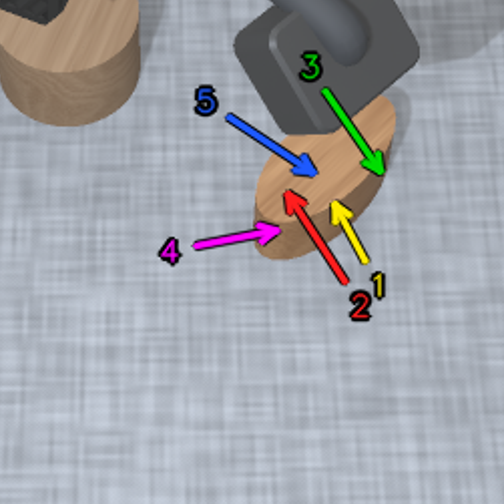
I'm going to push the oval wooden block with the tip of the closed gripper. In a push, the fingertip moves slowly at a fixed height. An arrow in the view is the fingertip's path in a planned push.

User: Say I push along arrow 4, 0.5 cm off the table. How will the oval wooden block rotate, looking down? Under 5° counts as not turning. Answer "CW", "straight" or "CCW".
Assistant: CCW

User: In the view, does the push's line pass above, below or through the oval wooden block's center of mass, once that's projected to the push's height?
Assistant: Below it

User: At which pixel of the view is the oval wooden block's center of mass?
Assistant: (323, 176)

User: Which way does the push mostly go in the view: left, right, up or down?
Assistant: right

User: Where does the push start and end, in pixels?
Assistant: From (196, 245) to (276, 230)
